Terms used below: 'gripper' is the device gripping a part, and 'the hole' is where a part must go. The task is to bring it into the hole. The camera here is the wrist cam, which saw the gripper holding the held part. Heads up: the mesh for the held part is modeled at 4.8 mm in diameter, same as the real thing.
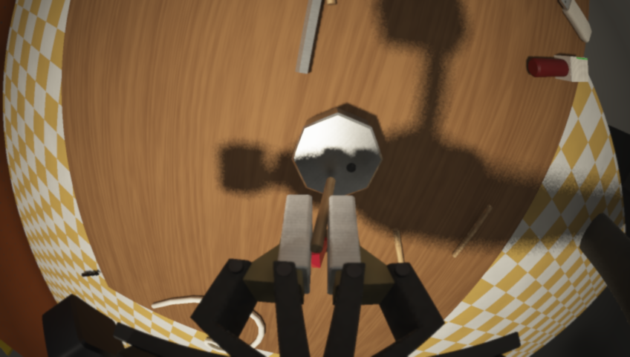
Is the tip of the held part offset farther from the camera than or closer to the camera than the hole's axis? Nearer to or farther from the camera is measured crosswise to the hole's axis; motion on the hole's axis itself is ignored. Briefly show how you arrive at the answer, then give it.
Tip at [330, 180], hole at [351, 167]
Gap along the axis ≈ 5.2 mm
Pushed straight in, it lands at [330, 176]
Its miss has a component of 7.3 px farther from the camera
Scale that way ≈ 1.71 px/mm
Offset = 7.3 / 1.71 = 4.3 mm
Answer: farther

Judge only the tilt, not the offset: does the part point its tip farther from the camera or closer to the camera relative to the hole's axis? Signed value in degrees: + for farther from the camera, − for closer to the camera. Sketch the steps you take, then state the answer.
Tip at [330, 180]
50 mm back along its center line: [316, 246]
If it were straight, that would be at [330, 242]
The difference has a component of 2.8 px farther from the camera
At about 2.18 px/mm, that's 2.8 / 2.18 = 1.3 mm
Its tail end leans asin(1.3 / 50) = 1° that way, so its tip points closer to the camera
Answer: -1

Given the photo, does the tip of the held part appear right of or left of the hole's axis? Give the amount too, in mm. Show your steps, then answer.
Tip at [330, 180], hole at [351, 167]
Gap along the axis ≈ 5.2 mm
Pushed straight in, it lands at [330, 176]
Its miss has a component of 21.2 px left
Scale that way ≈ 1.86 px/mm
Offset = 21.2 / 1.86 = 11.4 mm
Answer: left, 11.4 mm
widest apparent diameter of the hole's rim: 10 px
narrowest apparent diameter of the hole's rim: 9 px
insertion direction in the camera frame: [0.06, -0.42, 0.91]
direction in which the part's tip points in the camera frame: [0.16, -0.45, 0.88]
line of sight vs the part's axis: 28°
